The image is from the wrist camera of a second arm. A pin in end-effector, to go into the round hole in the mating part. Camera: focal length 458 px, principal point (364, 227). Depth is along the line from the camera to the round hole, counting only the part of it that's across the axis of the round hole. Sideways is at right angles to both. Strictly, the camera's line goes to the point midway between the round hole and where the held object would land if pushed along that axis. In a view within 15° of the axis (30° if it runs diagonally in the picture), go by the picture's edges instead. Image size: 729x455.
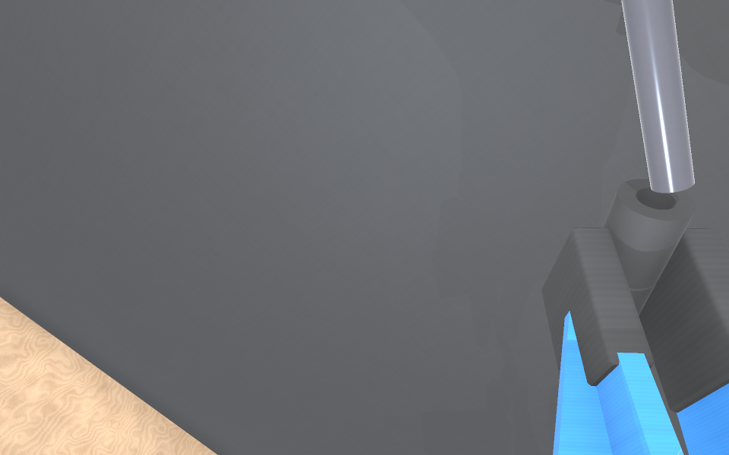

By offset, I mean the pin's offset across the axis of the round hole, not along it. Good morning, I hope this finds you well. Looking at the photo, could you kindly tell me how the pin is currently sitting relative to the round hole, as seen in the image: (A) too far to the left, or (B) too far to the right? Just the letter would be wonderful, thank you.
B
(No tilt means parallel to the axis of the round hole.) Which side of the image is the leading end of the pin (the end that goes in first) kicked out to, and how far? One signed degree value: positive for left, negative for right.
-26.3°
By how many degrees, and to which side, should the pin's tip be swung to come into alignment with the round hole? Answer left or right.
26.3 degrees, left
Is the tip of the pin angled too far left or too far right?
Too far right
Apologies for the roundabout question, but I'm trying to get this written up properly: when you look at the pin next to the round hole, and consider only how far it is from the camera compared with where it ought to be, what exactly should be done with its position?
Move it farther from the camera
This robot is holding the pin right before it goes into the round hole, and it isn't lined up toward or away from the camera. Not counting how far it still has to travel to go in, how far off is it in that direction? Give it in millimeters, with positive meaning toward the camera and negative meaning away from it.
+1.2 mm
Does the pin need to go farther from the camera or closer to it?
Farther from the camera, by 1.2 mm.
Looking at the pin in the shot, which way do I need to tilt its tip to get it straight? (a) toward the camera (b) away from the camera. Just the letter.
b
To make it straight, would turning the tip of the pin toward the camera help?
No
